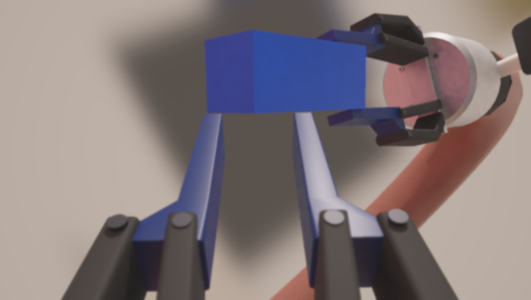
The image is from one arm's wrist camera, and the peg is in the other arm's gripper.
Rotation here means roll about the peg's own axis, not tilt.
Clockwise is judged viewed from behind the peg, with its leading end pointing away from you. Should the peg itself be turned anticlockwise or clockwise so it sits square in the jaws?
Clockwise

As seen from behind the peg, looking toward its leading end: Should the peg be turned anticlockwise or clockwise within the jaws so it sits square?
Clockwise
